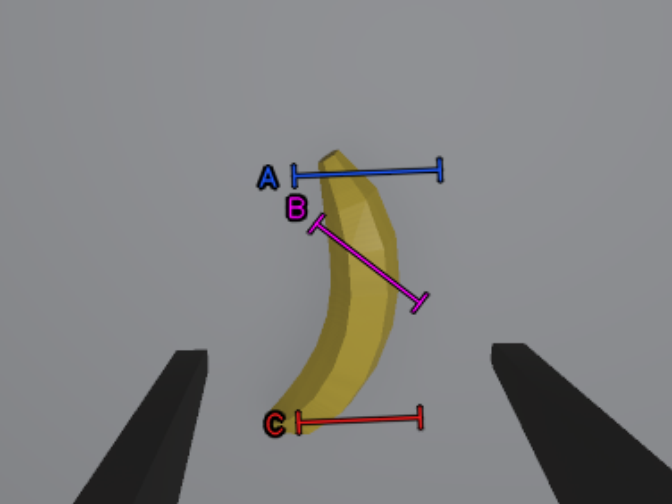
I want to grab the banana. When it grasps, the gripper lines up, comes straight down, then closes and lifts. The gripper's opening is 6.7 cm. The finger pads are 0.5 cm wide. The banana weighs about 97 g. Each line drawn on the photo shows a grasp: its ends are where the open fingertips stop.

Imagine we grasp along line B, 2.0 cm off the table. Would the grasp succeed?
No
